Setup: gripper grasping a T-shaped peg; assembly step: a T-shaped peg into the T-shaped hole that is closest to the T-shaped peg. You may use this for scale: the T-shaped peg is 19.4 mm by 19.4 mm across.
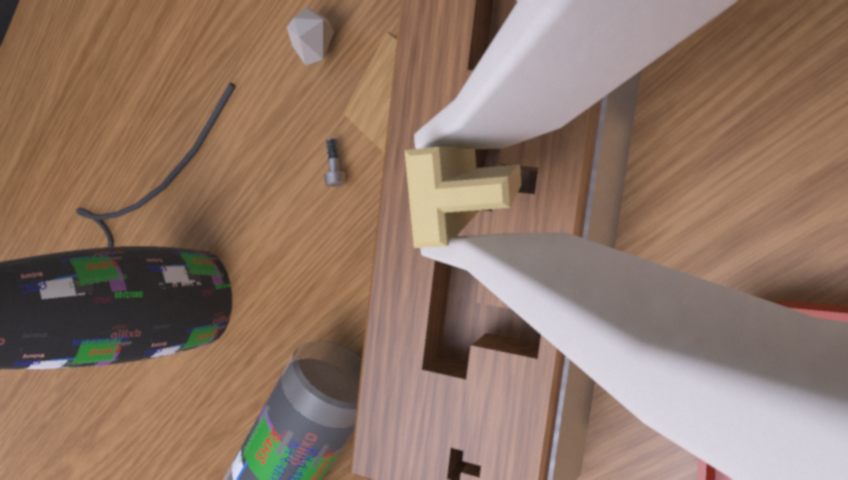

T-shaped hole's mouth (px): (501, 177)
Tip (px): (487, 177)
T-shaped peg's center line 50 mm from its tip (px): (465, 191)
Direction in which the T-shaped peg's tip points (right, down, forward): [0.21, -0.17, 0.96]
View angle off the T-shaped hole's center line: 12°

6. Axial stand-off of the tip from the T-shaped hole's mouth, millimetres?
Unclear from nearly end-on: about 6 to 25 mm. A side view would help.
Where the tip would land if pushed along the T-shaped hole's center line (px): (495, 179)

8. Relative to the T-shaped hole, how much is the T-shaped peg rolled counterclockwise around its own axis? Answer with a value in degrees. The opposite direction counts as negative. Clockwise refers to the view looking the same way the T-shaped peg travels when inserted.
+10

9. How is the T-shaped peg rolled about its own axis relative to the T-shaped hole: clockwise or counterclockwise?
Counterclockwise

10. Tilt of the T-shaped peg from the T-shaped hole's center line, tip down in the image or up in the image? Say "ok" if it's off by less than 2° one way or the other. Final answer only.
Up

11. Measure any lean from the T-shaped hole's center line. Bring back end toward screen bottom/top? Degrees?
Toward screen top, 7°

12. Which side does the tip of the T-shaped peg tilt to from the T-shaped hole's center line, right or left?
Left

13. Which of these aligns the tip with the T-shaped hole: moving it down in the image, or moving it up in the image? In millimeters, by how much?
Up, 1 mm

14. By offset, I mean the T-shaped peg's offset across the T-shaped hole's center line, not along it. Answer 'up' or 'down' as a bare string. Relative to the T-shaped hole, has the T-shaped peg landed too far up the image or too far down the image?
down

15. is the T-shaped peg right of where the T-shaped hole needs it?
no

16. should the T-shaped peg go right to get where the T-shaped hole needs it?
yes
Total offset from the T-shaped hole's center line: 2 mm
